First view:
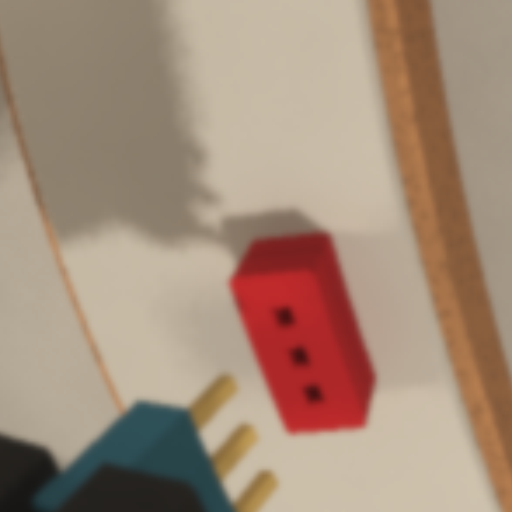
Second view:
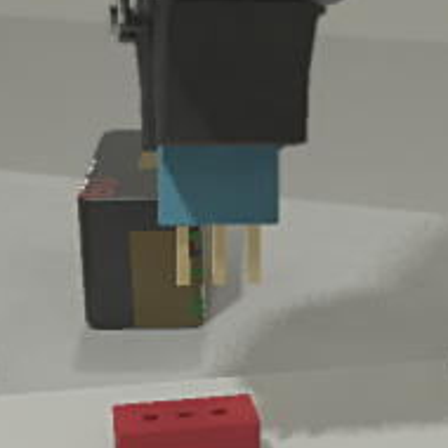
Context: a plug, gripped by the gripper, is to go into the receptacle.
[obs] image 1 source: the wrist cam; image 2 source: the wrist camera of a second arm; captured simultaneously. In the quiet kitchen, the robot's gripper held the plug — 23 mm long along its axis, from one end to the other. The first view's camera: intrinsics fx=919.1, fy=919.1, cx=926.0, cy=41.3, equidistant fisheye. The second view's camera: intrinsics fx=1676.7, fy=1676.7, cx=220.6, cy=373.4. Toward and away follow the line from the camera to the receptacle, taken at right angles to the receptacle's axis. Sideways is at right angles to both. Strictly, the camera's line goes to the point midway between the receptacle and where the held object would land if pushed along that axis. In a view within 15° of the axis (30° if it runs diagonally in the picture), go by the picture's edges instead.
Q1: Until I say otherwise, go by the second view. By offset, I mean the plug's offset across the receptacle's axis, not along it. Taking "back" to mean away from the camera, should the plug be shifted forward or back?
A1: back
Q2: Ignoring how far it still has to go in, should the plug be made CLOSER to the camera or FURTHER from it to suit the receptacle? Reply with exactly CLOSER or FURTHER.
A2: FURTHER
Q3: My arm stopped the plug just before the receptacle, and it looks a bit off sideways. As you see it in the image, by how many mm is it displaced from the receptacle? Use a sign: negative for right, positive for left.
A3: -5 mm
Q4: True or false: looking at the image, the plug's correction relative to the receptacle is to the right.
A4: False
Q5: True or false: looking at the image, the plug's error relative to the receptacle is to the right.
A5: True
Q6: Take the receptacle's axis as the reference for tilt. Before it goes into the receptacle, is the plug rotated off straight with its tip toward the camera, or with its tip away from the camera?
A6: It's rotated with its tip toward the camera.
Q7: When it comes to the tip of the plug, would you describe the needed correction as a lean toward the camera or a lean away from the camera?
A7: Away
